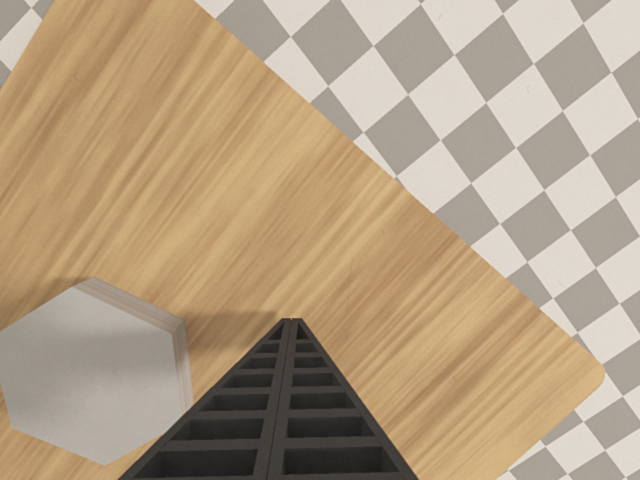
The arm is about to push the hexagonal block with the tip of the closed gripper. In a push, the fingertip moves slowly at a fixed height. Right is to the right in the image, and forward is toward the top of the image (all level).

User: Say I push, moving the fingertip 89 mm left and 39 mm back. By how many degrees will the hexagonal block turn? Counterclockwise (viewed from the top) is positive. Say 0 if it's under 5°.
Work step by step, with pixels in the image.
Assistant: The push goes from (292, 336) to (102, 414).
In the image, it goes mostly left.
The center of mass is at (99, 372). Projected to the push's height, it's at (96, 375).
The push's line passes below the center of mass.
Pushing left, below the center of mass, turns it clockwise.
Answer: -20

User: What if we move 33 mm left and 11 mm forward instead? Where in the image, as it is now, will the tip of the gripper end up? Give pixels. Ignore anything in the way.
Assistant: (217, 313)
